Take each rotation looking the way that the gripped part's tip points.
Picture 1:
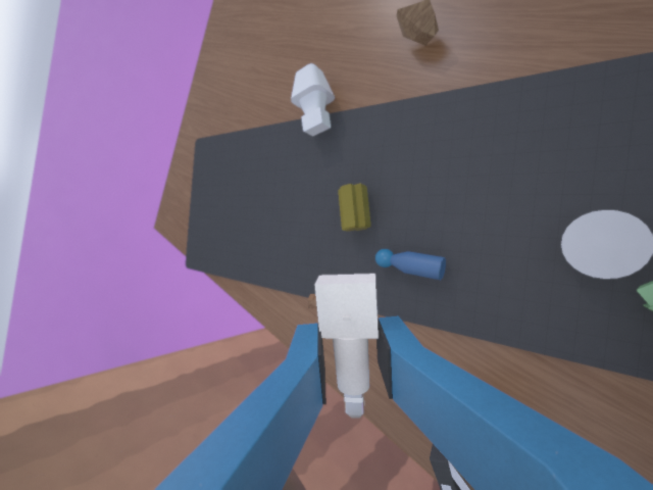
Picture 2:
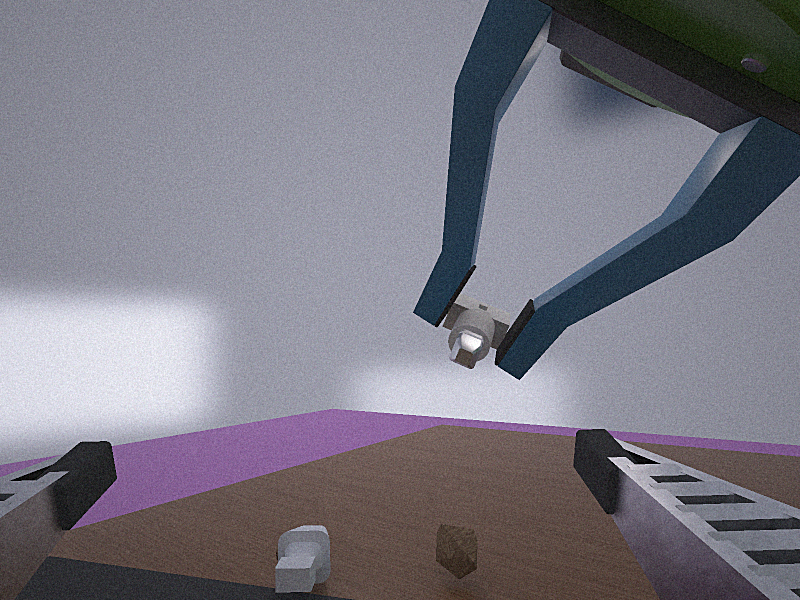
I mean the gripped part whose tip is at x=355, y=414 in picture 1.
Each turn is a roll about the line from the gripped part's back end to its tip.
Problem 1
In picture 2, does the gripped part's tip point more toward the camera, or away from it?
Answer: toward
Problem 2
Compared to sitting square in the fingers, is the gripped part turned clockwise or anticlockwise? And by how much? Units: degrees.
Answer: clockwise, 10°
